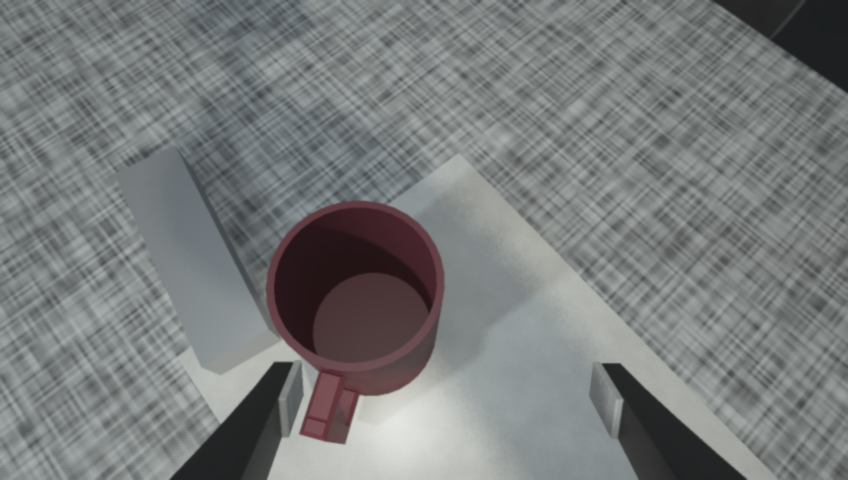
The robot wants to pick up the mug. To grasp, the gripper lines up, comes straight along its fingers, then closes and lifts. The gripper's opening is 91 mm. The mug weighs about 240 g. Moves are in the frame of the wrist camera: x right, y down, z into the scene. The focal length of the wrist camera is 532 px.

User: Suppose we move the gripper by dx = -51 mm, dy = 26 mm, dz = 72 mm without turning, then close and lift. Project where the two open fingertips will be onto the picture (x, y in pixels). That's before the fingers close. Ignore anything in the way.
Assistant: (227, 393) and (429, 393)

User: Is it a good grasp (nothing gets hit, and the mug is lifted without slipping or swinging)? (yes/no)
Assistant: yes

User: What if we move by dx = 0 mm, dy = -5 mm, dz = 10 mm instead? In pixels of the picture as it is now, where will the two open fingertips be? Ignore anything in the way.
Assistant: (311, 354) and (582, 356)

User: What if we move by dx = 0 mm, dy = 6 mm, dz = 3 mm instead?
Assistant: (305, 392) and (587, 393)

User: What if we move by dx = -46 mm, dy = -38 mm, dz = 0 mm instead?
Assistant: (157, 258) and (446, 260)

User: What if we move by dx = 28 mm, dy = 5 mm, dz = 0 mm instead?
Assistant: (390, 393) and (677, 394)
